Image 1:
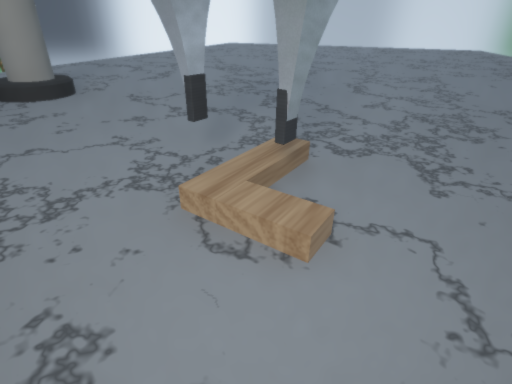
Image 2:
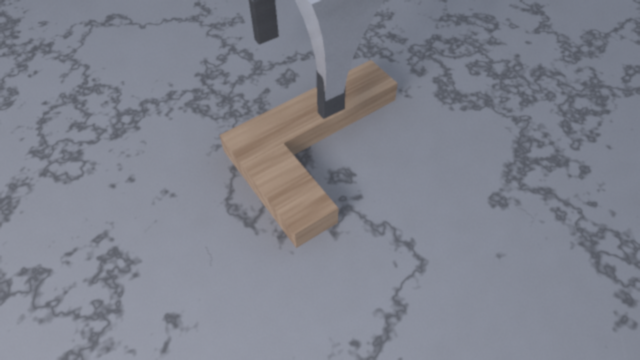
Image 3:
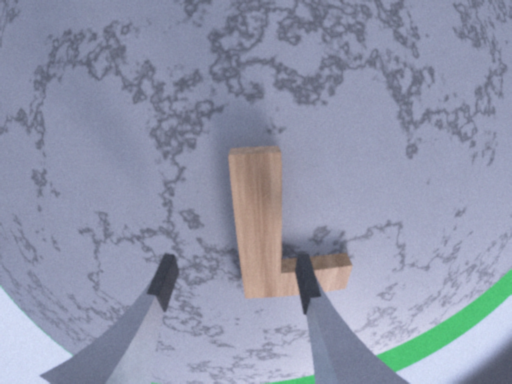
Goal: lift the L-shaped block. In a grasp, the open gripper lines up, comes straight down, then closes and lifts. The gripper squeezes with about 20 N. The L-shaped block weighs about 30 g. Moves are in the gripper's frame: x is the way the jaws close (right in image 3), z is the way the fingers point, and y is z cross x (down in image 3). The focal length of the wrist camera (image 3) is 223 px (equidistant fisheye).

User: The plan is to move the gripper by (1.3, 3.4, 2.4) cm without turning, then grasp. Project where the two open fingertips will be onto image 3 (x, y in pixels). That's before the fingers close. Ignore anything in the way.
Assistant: (215, 275) and (304, 273)

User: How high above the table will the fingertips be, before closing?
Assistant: 0.6 cm

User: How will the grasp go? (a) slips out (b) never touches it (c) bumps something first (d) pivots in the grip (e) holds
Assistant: c
